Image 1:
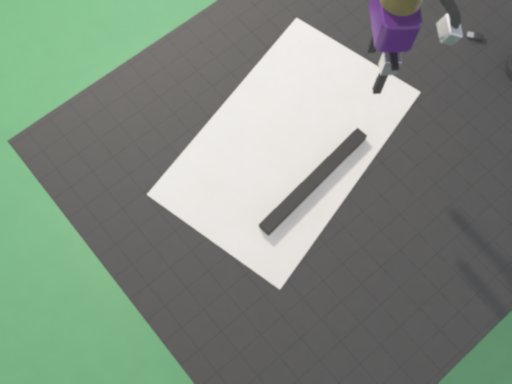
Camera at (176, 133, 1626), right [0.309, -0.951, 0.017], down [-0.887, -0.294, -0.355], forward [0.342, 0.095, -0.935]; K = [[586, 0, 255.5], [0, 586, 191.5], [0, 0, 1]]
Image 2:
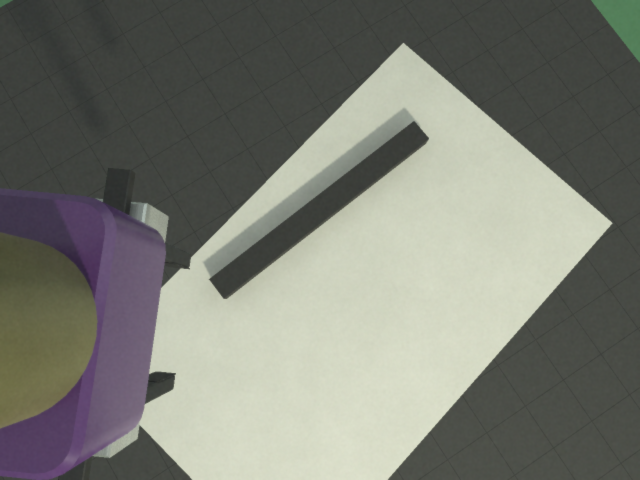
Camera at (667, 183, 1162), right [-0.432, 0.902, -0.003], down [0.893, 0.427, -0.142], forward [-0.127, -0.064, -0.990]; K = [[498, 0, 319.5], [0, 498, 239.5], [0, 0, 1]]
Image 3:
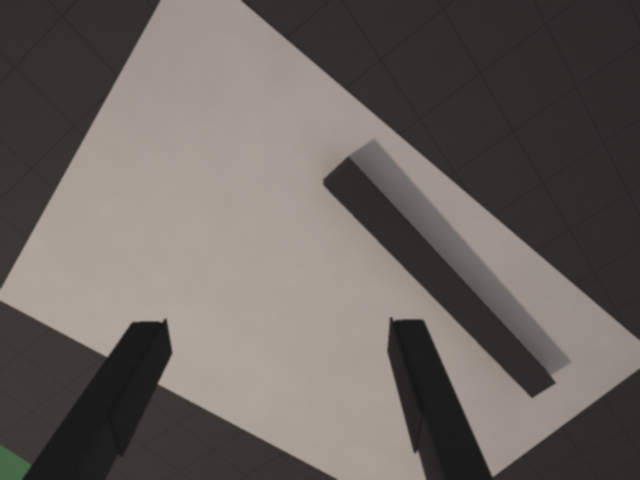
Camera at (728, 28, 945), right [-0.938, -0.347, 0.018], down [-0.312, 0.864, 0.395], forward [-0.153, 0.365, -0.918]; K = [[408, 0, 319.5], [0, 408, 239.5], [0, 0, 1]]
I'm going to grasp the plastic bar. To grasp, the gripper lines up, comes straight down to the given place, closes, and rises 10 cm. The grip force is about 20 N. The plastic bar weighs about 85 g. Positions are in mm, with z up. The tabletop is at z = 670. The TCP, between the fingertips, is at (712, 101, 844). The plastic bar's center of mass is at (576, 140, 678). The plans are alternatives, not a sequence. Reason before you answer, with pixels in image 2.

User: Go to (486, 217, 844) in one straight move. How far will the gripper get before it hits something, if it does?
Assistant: Path of the gripper's tip: (173, 319) to (482, 89)
Height above the table: 174 mm to 174 mm
Nothing is in the way.
Answer: All the way

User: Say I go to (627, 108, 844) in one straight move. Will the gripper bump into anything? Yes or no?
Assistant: Path of the gripper's tip: (173, 319) to (244, 206)
Height above the table: 174 mm to 174 mm
Nothing is in the way.
Answer: No

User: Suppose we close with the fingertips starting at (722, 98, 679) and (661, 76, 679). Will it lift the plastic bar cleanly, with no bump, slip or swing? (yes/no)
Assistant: Open fingertips: (216, 325) and (224, 257)
Their height above the table: 9 mm
Way in: clear.
The fingers overlap it by 7 mm from their tips.
They meet a corner or a slope.
That's too steep for friction to hold.
Answer: no
